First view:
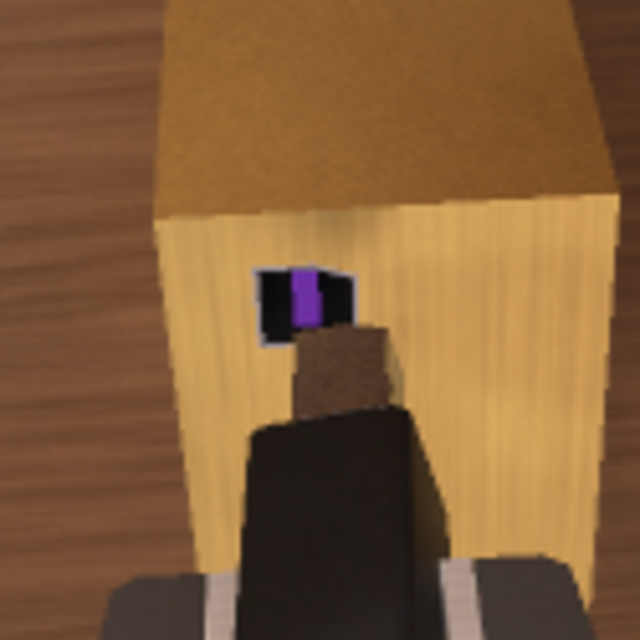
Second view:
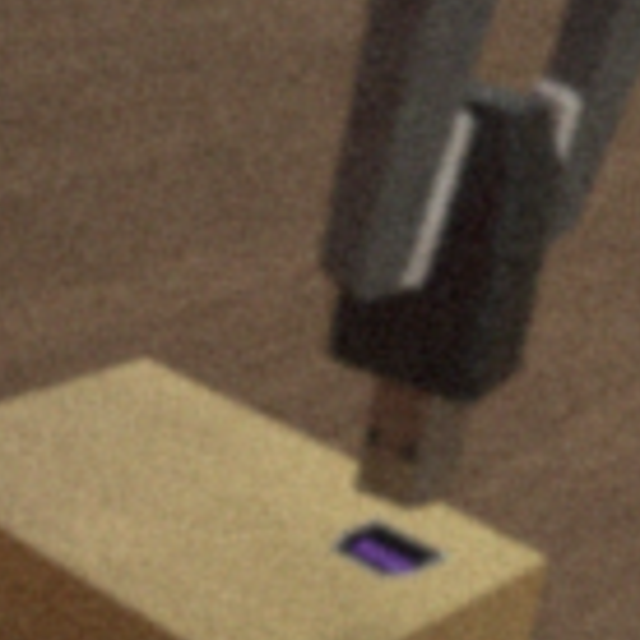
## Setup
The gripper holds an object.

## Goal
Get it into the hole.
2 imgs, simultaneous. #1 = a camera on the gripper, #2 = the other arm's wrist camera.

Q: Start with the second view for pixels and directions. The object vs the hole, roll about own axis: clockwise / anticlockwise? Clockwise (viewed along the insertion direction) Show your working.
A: Across its tip, its midline runs from [358, 475] to [437, 504]
Matched to the hole, that would run from [363, 473] to [432, 507]
So it's rolled about 13° anticlockwise
Answer: Anticlockwise
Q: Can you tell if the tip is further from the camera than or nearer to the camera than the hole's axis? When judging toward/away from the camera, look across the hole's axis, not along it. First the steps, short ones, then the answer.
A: The second view: tip at [397, 490], hole at [384, 550]
The first view: tip at [352, 357], hole at [306, 305]
Let g be the gap along the axis, d the offset away from the second view's camera, and s the offset to the right in the second view
s ≈ 0.2 mm
In the second view it looks 5.6 mm out along the axis: 0.87 g + 0.48 d = 5.6
In the first view it looks 3.5 mm across the axis (right is positive): -0.82 d - 0.58 s = 3.5
Solving: g = 8.9 mm, d = -4.4 mm
Answer: Nearer
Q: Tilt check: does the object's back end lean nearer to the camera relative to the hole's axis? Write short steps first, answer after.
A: If it were straight, the object would be seen about 63° from end-on
It's seen about 66° from end-on
Its back end leans 66 - 63 = 3° further from the camera, so its tip points nearer to the camera
Answer: No
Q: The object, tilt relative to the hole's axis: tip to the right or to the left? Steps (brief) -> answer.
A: Tip at [397, 490]
30 mm back along its center line: [461, 171]
If it were straight, that would be at [448, 174]
The difference has a component of 13.0 px to the right
At about 12.01 px/mm, that's 13.0 / 12.01 = 1.1 mm
Its back end leans asin(1.1 / 30) = 2° that way, so its tip points to the left
Answer: Left
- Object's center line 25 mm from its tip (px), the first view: [348, 621]
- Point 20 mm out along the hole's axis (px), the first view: [314, 490]
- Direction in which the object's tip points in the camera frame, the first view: [0.03, -0.58, 0.81]
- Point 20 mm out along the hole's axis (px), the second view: [416, 358]
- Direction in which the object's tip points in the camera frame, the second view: [-0.14, 0.88, 0.46]
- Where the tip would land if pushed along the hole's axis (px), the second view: [383, 573]
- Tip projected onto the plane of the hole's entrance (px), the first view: [346, 280]
